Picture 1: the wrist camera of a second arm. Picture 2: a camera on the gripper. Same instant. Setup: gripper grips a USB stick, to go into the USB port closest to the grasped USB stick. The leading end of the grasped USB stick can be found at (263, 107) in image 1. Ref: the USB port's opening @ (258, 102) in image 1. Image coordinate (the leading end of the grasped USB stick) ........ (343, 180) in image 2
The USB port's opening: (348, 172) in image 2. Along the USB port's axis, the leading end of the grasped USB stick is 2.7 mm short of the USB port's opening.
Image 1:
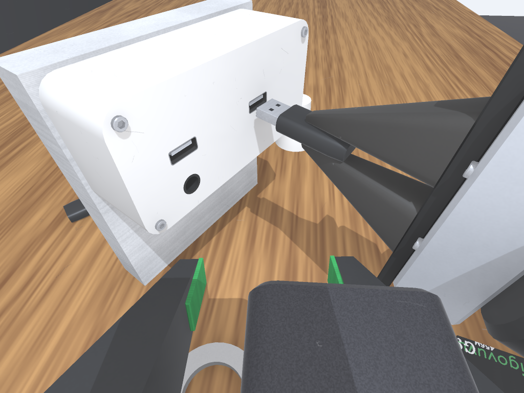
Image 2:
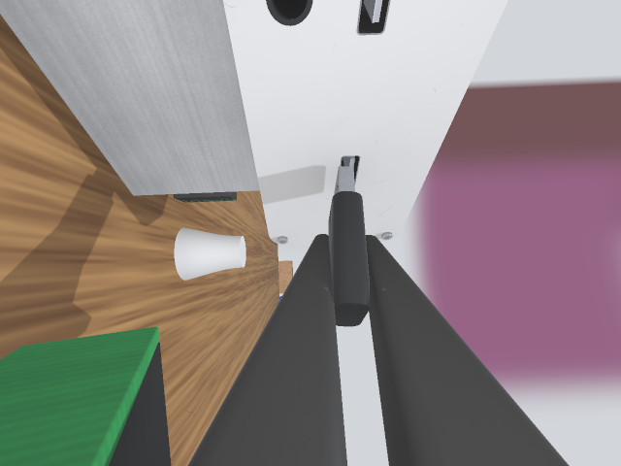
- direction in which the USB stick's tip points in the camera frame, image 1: [-0.80, -0.48, 0.36]
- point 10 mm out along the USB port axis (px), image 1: (276, 108)

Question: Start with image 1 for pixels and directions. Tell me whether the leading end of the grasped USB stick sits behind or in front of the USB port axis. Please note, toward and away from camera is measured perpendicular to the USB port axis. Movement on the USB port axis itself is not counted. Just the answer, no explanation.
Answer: behind

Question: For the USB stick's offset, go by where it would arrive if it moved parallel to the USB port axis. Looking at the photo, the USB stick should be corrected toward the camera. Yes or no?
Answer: Yes
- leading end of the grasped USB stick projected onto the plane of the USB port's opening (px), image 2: (342, 174)
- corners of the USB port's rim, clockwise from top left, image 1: (249, 102), (266, 91), (266, 102), (249, 113)
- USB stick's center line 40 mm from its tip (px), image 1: (343, 143)

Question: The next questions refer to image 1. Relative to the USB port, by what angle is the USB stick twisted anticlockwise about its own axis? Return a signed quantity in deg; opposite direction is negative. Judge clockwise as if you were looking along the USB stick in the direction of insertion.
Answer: -2
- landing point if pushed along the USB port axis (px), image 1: (259, 105)
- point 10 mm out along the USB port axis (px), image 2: (352, 195)
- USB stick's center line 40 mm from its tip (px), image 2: (347, 300)
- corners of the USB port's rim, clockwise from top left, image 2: (342, 156), (359, 156), (353, 186), (338, 187)

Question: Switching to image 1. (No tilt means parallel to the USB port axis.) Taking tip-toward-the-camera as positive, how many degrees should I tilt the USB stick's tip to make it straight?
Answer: -3 degrees

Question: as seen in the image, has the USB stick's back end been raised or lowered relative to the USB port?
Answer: it's been lowered.

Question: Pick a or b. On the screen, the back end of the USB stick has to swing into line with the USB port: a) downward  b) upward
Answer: b
